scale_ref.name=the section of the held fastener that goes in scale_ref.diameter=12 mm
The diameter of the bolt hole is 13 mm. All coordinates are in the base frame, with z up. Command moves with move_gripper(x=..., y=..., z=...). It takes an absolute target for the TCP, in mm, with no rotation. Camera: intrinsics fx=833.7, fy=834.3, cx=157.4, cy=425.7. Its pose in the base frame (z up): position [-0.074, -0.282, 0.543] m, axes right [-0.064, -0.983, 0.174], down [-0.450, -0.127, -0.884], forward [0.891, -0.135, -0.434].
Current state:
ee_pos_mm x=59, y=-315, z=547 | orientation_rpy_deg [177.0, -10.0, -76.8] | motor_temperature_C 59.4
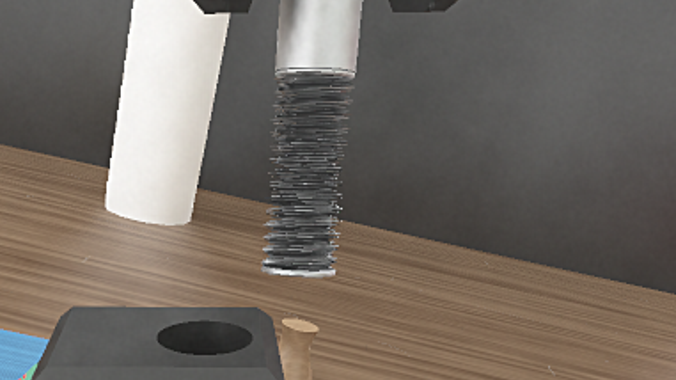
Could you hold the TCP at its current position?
move_gripper(x=59, y=-315, z=547)
